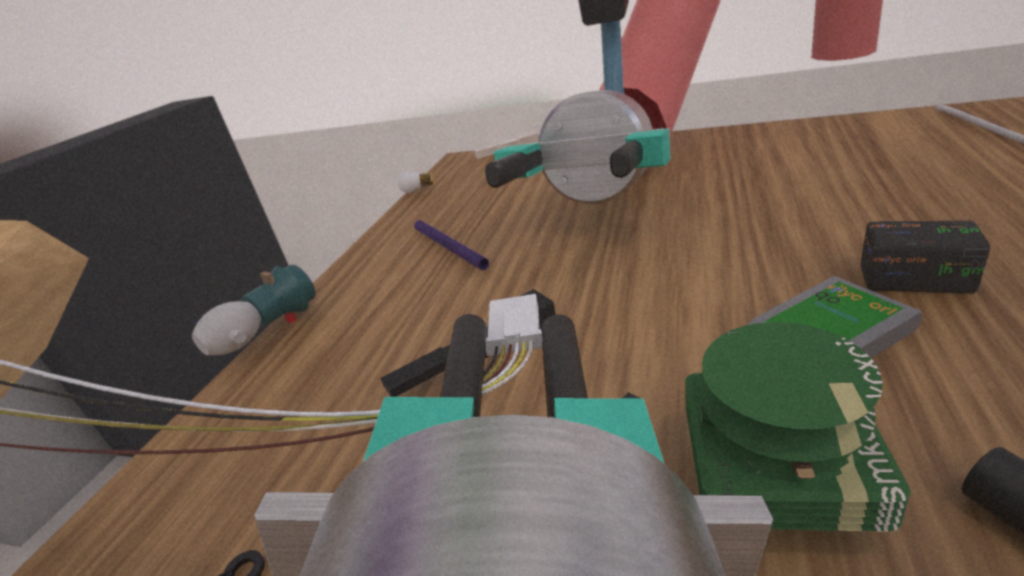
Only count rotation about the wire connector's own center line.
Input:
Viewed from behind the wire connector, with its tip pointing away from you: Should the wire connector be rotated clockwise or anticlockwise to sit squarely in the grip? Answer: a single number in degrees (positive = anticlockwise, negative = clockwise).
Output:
-11

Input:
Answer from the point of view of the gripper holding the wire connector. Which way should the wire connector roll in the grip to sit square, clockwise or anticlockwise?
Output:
Clockwise
